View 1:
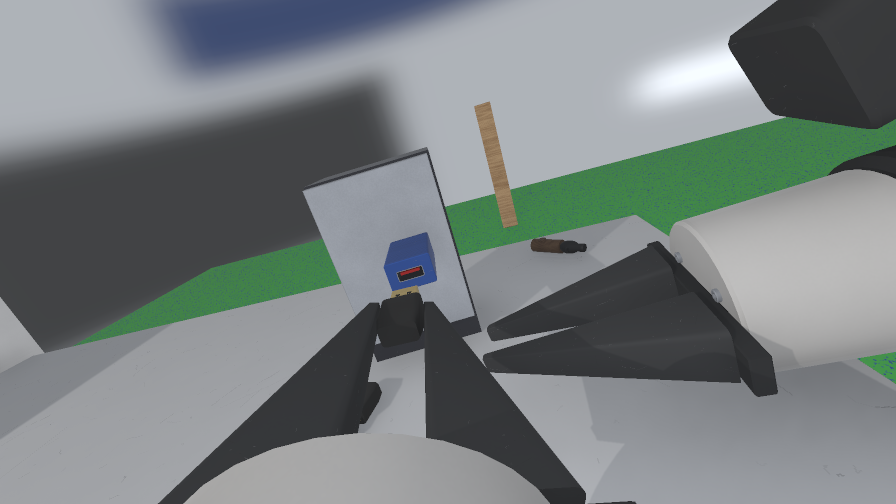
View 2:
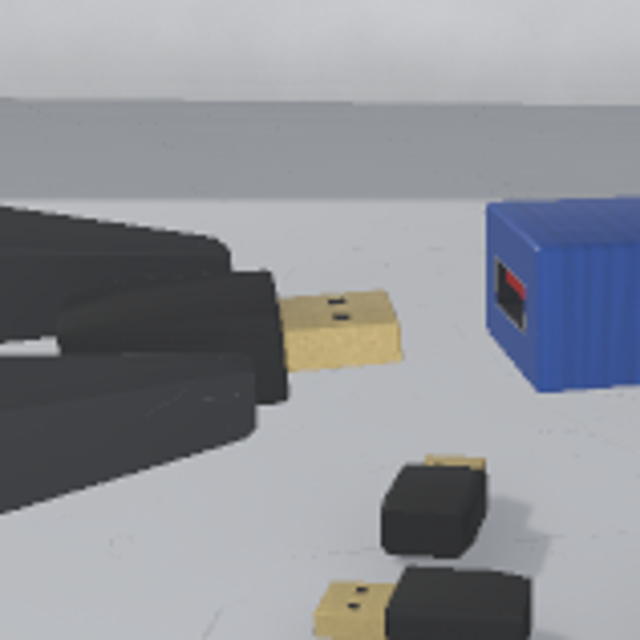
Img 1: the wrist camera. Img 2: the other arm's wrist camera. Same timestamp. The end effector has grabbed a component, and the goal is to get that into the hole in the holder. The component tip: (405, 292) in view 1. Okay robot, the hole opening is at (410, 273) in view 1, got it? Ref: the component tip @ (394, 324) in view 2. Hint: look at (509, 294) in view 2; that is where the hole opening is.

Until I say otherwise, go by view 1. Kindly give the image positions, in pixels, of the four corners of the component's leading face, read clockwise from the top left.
(391, 291), (417, 284), (419, 293), (394, 299)
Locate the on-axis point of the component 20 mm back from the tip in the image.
(401, 315)
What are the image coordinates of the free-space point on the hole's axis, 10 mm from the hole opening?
(410, 281)
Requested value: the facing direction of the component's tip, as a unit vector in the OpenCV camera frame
[-0.03, -0.37, 0.93]
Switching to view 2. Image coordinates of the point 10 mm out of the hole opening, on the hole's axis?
(418, 299)
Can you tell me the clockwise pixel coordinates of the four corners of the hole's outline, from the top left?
(495, 258), (524, 287), (524, 333), (496, 301)
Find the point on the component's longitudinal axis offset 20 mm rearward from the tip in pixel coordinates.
(203, 340)
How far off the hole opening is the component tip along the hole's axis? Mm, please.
12.1 mm
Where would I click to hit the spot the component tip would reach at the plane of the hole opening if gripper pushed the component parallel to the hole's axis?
(503, 317)
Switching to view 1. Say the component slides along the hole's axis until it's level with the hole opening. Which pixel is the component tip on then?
(406, 281)
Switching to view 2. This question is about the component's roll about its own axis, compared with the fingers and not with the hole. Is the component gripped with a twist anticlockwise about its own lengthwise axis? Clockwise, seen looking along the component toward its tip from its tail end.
yes
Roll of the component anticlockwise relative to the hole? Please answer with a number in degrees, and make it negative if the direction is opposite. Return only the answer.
-2
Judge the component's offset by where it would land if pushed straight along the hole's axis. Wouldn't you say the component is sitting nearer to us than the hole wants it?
No
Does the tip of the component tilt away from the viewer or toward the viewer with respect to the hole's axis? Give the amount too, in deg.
toward, 4°
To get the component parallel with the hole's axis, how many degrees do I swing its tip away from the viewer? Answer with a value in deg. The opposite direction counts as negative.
+4
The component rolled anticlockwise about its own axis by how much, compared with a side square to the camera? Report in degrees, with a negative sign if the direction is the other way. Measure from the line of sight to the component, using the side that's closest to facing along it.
-19
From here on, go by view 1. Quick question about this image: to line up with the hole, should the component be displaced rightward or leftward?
It should be displaced rightward.
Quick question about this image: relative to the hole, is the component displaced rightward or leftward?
It's displaced leftward.
